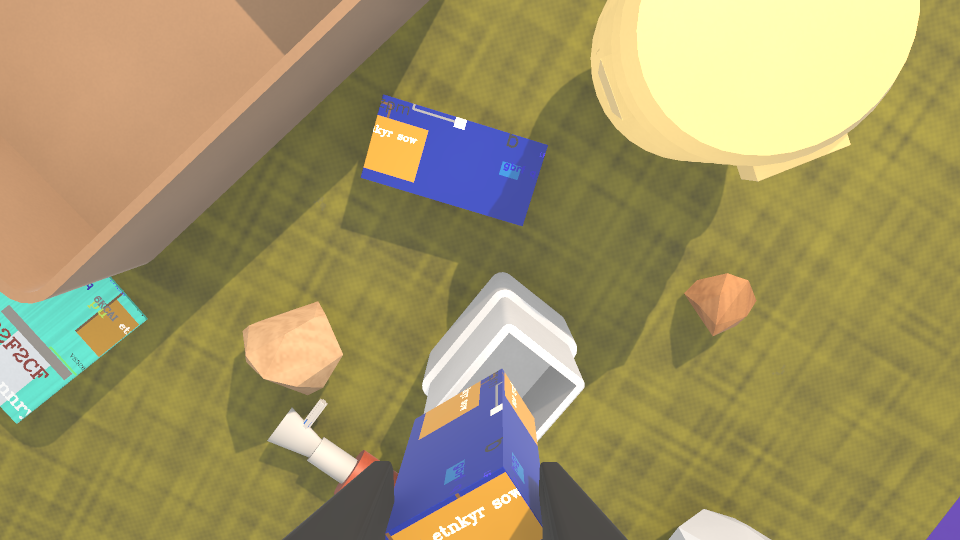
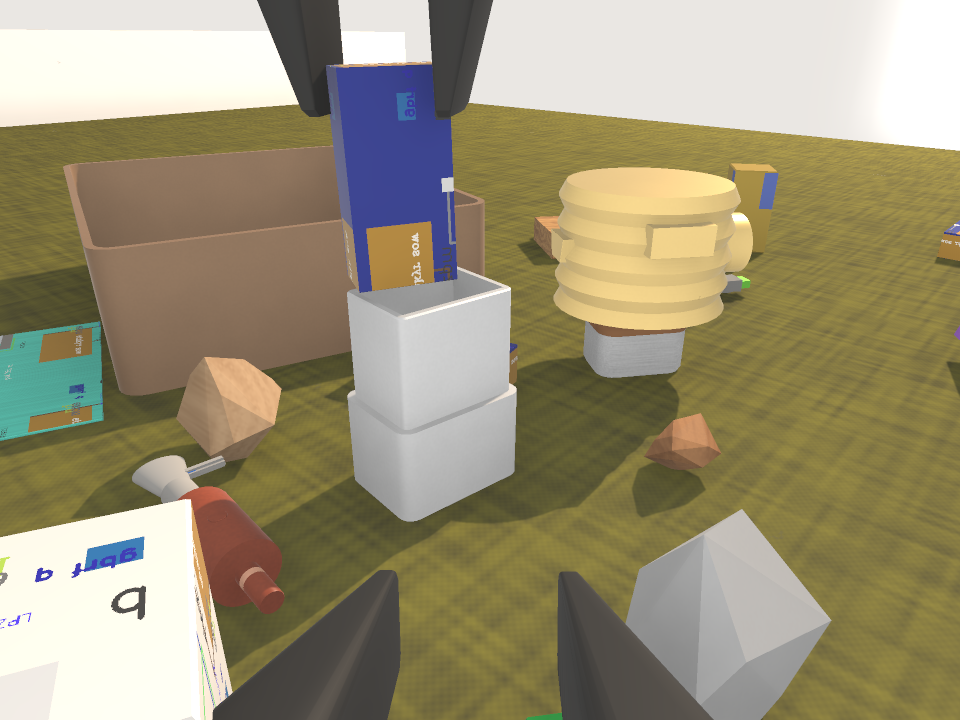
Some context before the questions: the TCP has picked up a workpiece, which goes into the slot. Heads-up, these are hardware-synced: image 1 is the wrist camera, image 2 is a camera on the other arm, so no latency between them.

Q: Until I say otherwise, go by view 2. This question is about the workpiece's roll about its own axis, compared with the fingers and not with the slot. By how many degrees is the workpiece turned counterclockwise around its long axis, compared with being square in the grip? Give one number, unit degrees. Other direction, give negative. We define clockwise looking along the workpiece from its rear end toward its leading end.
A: 32
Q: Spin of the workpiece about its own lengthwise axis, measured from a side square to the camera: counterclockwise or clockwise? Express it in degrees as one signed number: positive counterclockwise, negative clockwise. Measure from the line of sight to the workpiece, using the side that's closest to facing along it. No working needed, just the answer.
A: 13
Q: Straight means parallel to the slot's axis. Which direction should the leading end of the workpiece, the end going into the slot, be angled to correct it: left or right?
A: left
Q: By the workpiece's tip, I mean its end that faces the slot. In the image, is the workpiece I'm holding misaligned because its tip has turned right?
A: Yes
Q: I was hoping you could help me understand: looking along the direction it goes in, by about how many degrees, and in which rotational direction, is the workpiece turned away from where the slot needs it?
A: 19° clockwise
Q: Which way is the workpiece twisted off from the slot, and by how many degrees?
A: Clockwise, 19°
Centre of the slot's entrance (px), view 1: (502, 407)
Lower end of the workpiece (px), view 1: (474, 418)
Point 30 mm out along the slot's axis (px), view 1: (507, 469)
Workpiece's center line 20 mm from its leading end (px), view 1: (470, 460)
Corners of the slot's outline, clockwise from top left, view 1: (509, 332), (576, 385), (495, 478), (428, 428)
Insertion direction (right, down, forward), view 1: [0.00, -0.18, 0.98]
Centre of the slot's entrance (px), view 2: (429, 289)
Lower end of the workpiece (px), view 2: (401, 277)
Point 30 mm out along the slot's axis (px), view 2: (425, 157)
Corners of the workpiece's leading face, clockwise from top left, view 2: (347, 275), (439, 263), (457, 279), (359, 293)
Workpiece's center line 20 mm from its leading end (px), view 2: (395, 190)
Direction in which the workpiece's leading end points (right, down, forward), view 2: [0.02, 0.90, 0.44]
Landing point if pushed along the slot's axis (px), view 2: (402, 289)
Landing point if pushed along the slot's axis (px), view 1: (474, 413)
